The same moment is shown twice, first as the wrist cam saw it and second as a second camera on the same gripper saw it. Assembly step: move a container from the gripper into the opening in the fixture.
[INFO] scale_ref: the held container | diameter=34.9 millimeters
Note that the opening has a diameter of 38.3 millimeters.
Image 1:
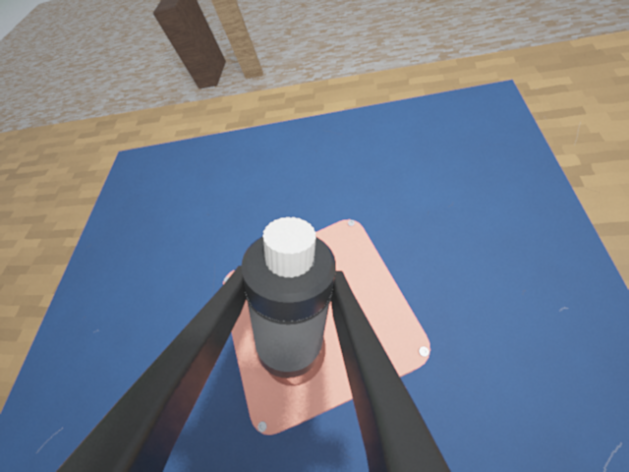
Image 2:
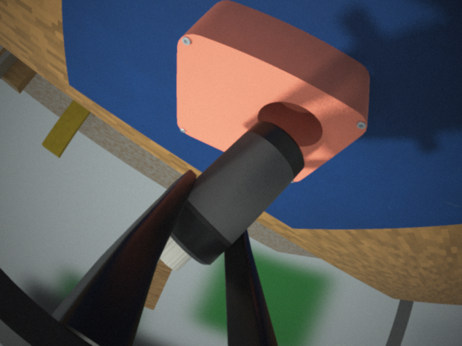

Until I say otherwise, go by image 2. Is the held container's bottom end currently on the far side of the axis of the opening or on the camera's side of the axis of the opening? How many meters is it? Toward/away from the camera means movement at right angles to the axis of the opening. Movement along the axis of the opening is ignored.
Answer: Camera's side, 0.0008 m
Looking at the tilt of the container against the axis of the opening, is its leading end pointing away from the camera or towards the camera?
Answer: Towards
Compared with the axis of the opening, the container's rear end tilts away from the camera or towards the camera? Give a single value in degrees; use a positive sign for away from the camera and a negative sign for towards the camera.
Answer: +6.7
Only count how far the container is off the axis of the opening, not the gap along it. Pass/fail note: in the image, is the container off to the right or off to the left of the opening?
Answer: Off to the left
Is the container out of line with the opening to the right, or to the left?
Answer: left
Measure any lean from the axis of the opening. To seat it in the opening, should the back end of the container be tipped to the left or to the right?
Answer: right
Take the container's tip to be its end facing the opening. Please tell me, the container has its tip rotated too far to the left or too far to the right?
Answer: Too far to the right.
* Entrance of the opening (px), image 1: (293, 348)
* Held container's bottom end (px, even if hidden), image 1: (289, 345)
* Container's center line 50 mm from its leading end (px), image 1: (289, 291)
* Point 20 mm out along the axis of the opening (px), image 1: (283, 344)
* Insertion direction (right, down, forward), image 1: [0.21, 0.47, 0.86]
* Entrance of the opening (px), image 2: (289, 126)
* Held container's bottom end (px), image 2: (280, 144)
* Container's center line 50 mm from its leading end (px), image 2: (212, 212)
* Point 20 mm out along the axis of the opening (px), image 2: (279, 155)
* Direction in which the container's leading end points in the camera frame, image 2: [0.70, -0.68, 0.20]
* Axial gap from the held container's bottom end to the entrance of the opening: 0.0141 m
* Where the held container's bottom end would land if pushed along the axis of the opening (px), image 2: (287, 124)
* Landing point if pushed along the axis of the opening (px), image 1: (296, 348)
